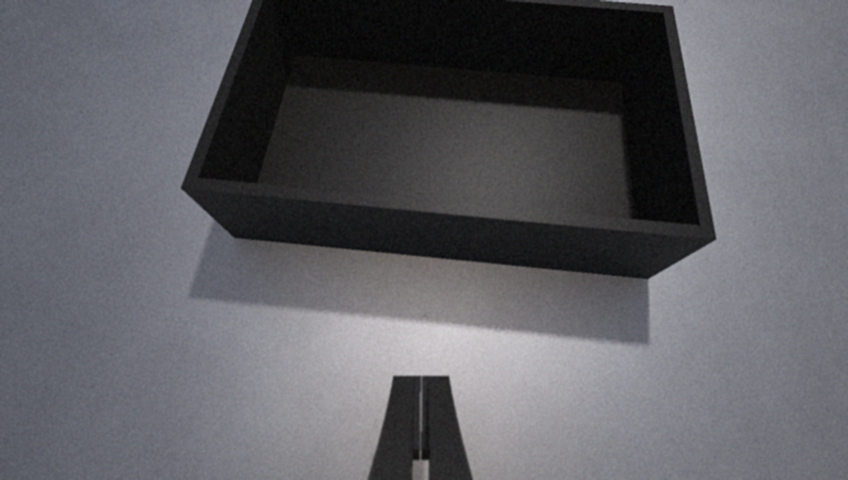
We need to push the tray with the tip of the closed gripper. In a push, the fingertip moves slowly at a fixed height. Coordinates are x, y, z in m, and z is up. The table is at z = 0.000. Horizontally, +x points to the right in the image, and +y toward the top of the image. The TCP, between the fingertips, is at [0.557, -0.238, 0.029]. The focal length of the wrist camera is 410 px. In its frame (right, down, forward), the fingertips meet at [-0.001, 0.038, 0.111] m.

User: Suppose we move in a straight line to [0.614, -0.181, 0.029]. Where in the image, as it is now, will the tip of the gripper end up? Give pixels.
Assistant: [596, 195]

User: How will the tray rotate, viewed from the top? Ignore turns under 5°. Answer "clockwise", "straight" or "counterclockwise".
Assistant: counterclockwise

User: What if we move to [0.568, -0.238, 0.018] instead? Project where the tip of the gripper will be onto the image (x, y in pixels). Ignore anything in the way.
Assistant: [459, 382]

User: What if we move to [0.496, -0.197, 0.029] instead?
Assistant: [223, 238]

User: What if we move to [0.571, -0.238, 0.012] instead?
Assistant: [468, 384]

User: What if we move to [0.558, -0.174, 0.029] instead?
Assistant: [424, 176]
